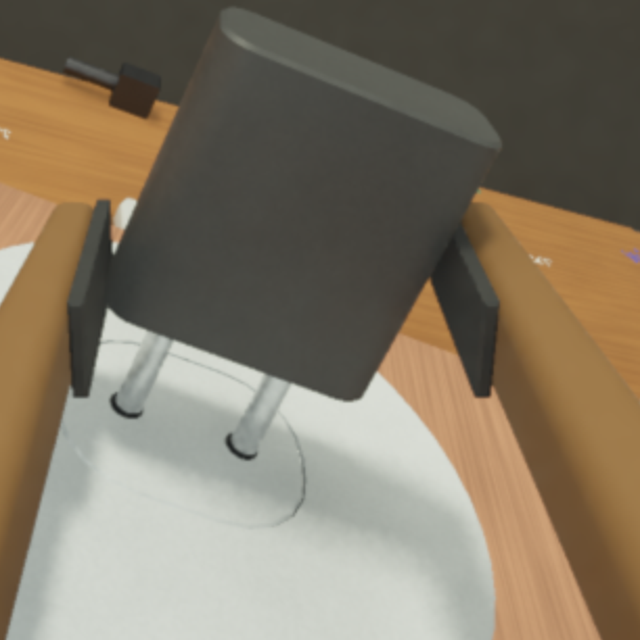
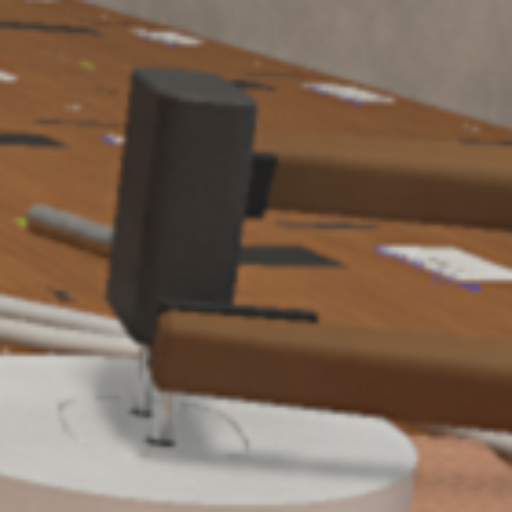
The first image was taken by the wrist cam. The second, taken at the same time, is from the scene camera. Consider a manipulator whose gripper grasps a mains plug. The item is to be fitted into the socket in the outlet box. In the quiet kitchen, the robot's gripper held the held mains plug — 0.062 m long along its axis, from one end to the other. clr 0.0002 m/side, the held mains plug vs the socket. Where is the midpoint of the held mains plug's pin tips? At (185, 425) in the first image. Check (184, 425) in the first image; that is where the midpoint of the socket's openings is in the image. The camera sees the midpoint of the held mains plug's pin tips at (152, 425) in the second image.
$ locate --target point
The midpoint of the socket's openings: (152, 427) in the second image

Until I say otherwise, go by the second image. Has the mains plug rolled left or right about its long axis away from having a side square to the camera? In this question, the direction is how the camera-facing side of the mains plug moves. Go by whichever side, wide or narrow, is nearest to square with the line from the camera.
Right

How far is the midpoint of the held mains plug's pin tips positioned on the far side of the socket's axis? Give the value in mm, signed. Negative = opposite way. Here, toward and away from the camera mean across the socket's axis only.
+0.2
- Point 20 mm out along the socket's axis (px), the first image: (236, 321)
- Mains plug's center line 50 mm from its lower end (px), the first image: (323, 148)
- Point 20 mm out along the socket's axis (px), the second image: (165, 317)
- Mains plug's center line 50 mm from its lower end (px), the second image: (185, 150)
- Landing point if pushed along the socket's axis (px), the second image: (152, 426)
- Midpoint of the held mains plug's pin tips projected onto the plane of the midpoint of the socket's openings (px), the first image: (185, 426)
